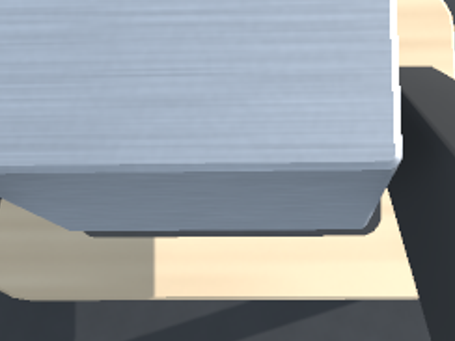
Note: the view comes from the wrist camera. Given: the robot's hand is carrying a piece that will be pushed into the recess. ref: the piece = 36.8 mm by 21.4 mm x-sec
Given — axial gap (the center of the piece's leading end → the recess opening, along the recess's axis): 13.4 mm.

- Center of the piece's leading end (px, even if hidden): (214, 142)
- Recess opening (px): (227, 143)
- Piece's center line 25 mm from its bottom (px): (197, 106)
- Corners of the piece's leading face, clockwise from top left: (72, 64), (358, 59), (363, 224), (68, 227)
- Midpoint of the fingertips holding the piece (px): (195, 101)
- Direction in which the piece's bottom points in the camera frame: [0.08, 0.23, 0.97]
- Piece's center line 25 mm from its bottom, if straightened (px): (197, 106)
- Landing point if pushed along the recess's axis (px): (221, 157)
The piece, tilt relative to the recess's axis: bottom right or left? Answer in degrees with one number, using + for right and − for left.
0
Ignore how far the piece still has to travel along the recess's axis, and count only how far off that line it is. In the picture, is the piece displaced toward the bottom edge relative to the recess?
Yes
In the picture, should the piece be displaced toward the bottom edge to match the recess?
No
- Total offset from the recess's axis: 2.1 mm
